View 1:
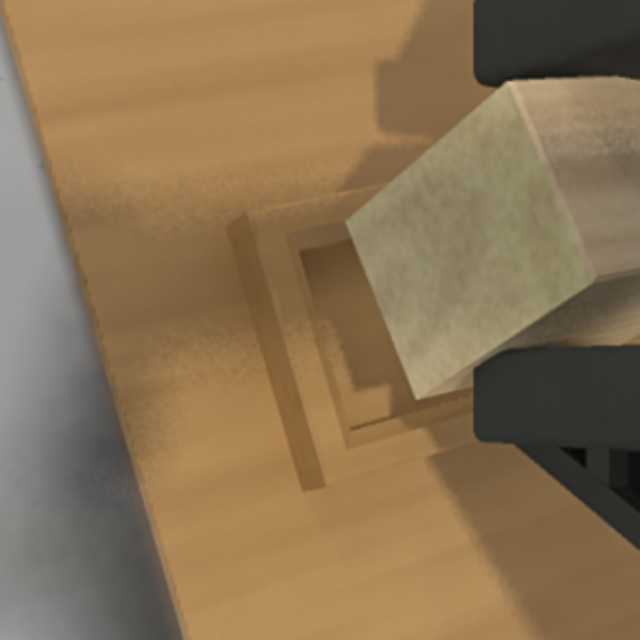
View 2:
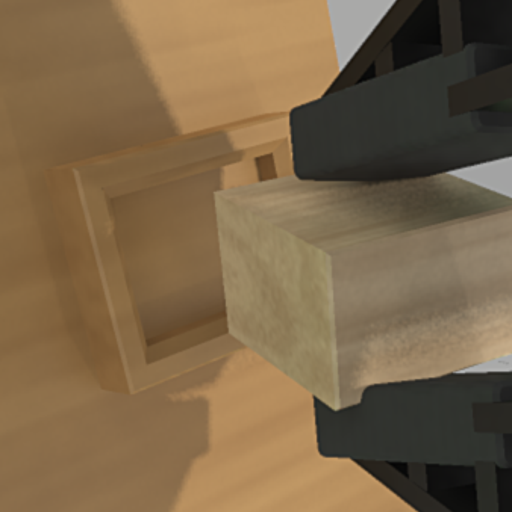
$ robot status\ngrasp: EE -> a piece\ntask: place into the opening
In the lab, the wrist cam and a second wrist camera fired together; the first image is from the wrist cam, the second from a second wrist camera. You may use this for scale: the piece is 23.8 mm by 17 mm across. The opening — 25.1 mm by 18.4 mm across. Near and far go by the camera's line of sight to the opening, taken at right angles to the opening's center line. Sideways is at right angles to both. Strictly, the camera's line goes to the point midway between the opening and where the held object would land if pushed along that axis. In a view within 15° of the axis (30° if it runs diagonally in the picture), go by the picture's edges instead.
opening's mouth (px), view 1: (443, 309)
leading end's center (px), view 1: (479, 292)
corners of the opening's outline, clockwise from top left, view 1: (304, 246), (522, 198), (570, 366), (357, 429)
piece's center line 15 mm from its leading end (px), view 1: (579, 221)
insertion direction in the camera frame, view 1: [-0.50, 0.12, 0.86]
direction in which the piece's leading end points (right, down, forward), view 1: [-0.61, 0.36, 0.71]
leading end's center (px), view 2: (311, 241)
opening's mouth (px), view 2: (219, 246)
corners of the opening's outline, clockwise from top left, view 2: (117, 198), (280, 152), (308, 289), (154, 348)
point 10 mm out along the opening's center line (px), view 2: (269, 248)
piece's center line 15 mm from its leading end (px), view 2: (379, 277)
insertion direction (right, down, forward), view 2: [-0.69, -0.11, 0.71]
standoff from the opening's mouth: 14.0 mm
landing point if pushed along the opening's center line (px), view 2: (238, 239)
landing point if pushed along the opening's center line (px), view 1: (416, 317)
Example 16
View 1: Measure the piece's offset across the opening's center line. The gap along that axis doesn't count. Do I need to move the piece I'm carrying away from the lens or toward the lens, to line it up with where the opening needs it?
I need to move it away from the lens.
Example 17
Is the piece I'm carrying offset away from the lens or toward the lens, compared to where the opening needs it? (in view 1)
It's offset toward the lens.
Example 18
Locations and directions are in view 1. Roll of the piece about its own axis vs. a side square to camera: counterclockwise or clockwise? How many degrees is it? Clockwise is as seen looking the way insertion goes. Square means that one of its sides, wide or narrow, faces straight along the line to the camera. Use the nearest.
18 deg clockwise
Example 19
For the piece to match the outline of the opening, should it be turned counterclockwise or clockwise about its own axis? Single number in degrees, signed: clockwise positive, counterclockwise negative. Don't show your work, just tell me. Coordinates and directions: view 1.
-1
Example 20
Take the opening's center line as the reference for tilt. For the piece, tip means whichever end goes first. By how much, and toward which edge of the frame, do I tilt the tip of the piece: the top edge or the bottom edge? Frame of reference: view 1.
10° toward the top edge
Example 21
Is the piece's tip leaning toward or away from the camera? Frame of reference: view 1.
It's leaning toward the camera.
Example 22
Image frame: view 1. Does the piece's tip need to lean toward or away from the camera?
It needs to lean away from the camera.
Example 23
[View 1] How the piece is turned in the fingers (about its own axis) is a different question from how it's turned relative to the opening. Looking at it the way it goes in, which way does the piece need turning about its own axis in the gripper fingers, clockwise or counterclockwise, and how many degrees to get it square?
11° clockwise
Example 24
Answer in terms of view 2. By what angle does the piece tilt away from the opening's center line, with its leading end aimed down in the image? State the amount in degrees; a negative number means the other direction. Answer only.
-15
